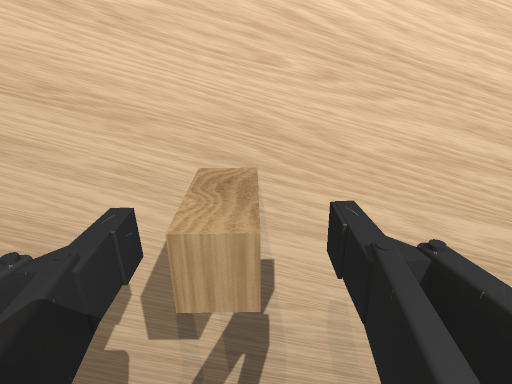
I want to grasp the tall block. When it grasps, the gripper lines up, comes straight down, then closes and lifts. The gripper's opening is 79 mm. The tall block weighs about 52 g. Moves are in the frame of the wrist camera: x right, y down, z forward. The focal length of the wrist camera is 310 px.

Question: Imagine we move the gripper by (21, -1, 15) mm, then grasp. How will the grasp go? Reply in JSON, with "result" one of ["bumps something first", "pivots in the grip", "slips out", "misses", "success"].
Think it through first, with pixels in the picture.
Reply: Open fingertips: (197, 225) and (366, 220)
Their height above the table: 40 mm
Way in: a finger hits the tall block at (182, 294).
Answer: {"result": "bumps something first"}

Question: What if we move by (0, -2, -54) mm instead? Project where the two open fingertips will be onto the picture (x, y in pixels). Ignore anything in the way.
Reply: (55, 253) and (379, 243)

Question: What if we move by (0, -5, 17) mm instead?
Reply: (152, 216) and (319, 211)

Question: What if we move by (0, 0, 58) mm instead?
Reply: (175, 220) and (305, 216)
